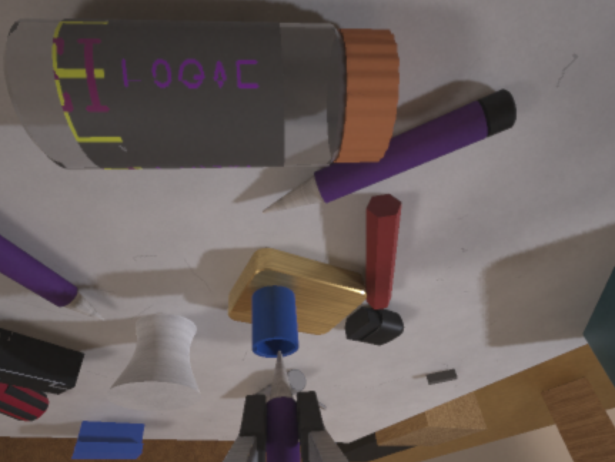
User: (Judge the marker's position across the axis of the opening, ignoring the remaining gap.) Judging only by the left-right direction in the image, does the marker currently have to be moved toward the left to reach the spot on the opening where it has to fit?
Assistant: Yes
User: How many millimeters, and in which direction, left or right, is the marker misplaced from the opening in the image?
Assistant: 1.7 mm, right
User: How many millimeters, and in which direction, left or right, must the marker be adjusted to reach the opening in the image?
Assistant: 1.7 mm, left
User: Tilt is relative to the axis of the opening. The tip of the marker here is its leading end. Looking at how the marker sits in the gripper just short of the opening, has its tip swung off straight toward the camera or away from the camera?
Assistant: Its tip has swung 8° away from the camera.
